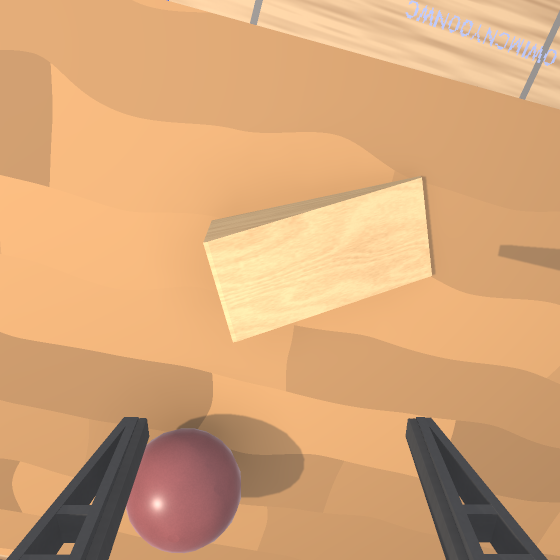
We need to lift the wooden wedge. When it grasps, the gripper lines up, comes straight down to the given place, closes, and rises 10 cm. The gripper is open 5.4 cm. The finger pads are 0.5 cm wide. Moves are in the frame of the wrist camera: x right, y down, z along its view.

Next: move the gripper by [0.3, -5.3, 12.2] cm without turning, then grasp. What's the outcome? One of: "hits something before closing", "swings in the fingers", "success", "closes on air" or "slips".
hits something before closing
